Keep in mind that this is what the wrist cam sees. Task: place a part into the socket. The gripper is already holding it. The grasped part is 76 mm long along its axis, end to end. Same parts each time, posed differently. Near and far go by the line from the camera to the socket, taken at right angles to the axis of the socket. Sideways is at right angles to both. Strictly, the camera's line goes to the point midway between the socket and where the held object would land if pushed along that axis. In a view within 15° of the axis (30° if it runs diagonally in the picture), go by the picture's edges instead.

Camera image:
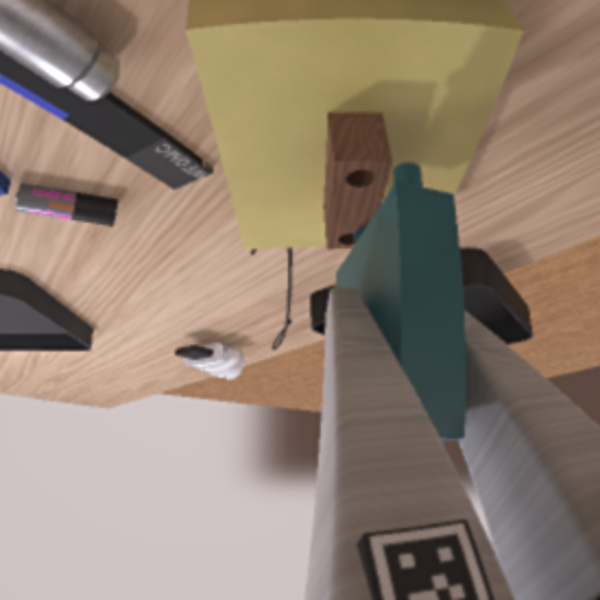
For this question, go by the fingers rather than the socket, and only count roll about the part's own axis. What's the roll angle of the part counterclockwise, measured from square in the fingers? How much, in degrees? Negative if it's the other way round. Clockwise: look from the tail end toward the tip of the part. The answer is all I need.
0.1
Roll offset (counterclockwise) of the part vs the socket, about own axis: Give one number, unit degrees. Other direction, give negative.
-11.2
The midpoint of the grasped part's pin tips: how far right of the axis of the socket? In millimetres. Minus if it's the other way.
10.4
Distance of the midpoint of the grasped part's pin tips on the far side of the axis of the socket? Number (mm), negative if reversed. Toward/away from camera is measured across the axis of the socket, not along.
-6.4
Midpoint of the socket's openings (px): x=355, y=212

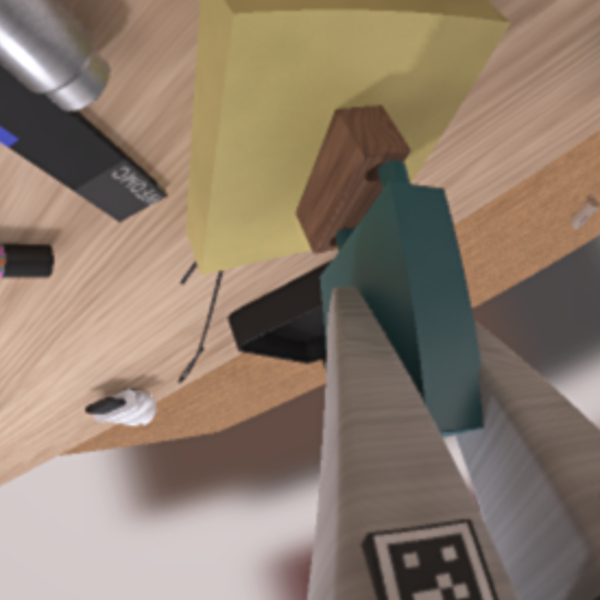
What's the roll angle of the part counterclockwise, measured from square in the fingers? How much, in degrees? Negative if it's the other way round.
-4.1
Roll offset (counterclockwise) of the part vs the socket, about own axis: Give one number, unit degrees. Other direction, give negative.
-0.7
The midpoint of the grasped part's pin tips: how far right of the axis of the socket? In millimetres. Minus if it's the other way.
3.8
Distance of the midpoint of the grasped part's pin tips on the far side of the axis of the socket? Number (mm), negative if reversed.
-5.5
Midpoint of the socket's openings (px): x=358, y=208

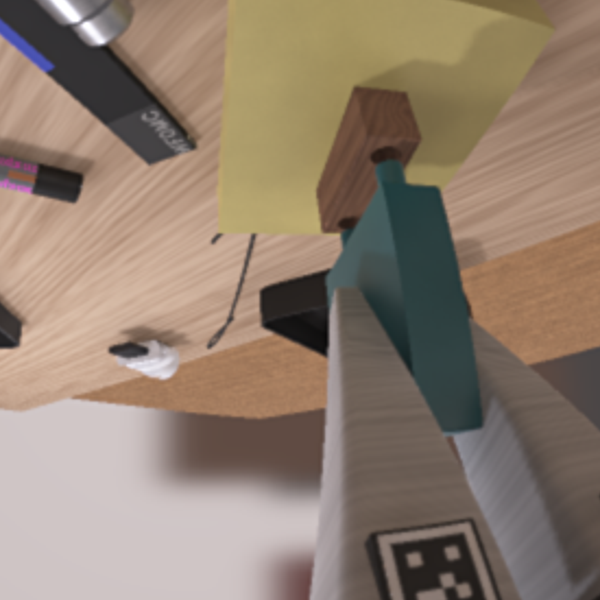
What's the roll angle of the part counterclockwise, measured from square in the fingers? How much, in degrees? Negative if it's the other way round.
0.0
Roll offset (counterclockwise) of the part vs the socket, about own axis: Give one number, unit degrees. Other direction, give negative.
0.0
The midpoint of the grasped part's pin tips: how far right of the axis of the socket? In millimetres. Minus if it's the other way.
0.0
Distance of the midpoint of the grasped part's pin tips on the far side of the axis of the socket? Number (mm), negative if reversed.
0.0
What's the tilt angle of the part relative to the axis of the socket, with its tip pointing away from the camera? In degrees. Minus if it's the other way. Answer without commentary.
0.0
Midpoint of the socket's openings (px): x=366, y=193

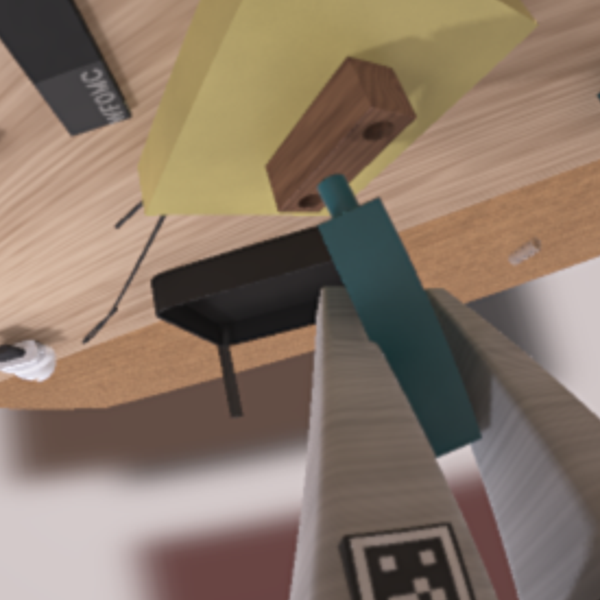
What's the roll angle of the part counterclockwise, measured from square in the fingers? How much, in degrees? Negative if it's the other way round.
21.9
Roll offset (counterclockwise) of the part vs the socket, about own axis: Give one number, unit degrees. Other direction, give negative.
40.5
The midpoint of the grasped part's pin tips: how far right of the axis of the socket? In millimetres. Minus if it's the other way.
-5.2
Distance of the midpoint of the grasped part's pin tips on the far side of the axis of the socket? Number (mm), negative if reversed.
2.7
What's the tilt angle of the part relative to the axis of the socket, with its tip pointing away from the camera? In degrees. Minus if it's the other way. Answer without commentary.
-7.4
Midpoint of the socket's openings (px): x=341, y=169

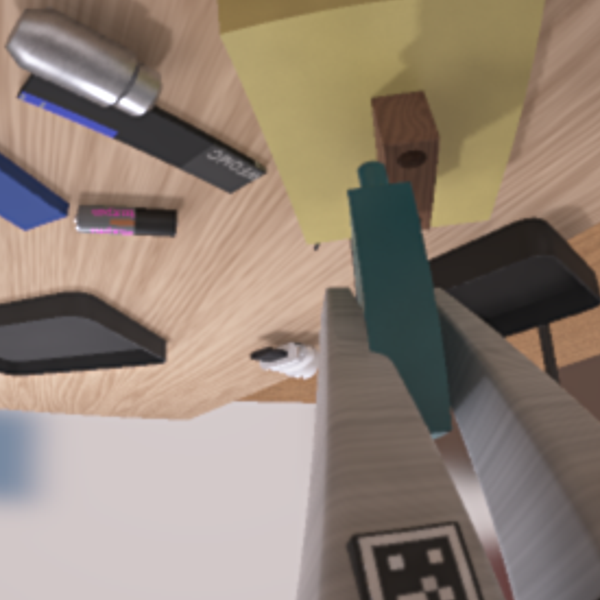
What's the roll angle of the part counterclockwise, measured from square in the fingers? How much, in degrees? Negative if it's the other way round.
18.9
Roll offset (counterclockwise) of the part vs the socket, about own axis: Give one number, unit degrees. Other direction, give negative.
-2.0
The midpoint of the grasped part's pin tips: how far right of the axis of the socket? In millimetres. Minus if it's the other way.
-13.8
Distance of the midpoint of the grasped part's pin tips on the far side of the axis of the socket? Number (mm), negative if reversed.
-7.3
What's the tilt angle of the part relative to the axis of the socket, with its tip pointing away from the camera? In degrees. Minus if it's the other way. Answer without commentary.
0.0
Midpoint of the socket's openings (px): x=411, y=194

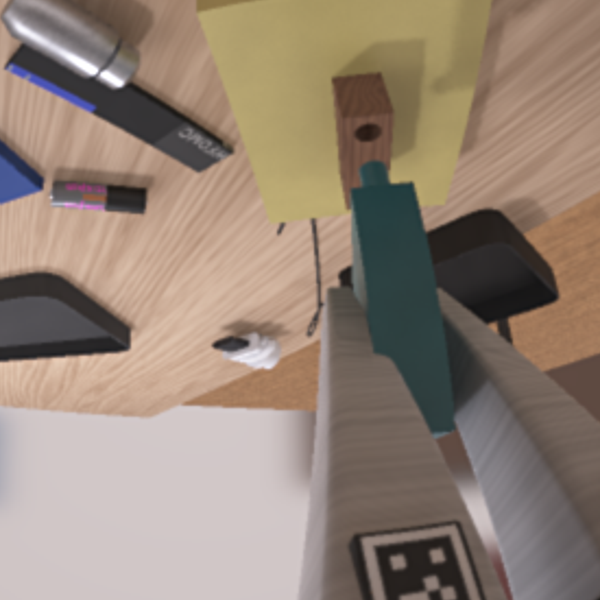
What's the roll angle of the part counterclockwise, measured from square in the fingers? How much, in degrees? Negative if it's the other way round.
17.1
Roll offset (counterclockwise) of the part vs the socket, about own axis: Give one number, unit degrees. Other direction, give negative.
0.7
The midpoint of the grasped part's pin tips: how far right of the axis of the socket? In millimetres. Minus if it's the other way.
-1.3
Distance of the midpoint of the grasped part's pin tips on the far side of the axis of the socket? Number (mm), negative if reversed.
-11.5
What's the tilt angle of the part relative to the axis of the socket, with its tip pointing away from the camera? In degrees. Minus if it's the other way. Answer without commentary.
-0.6
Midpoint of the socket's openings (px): x=367, y=168

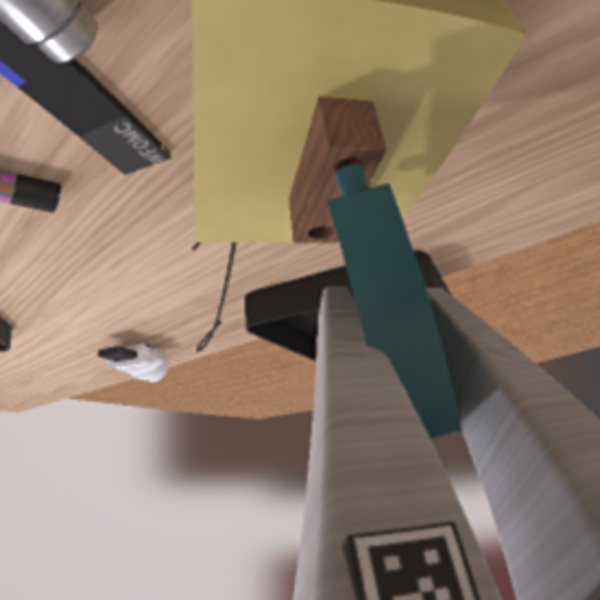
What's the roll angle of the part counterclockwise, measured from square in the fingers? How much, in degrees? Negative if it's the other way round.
23.3
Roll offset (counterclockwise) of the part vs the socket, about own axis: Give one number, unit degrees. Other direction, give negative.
23.3
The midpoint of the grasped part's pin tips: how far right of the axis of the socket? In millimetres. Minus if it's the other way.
7.2
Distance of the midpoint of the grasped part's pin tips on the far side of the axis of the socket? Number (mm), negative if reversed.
-0.8
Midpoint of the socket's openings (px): x=334, y=203

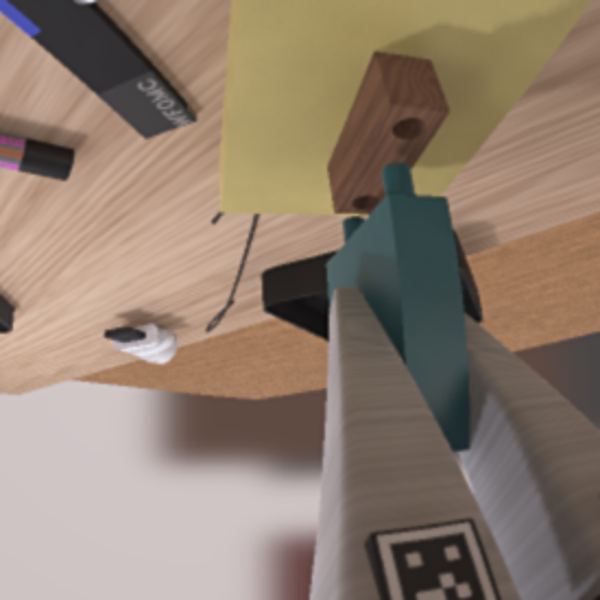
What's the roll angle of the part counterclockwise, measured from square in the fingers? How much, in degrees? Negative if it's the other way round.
0.0
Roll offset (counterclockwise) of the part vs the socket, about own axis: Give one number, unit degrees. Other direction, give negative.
0.3
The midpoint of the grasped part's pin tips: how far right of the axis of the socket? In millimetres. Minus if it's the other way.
-5.6
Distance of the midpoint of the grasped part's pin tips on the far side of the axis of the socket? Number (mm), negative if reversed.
10.3
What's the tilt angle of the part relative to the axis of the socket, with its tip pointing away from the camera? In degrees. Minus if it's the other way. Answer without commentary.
-5.9
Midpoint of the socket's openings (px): x=385, y=169
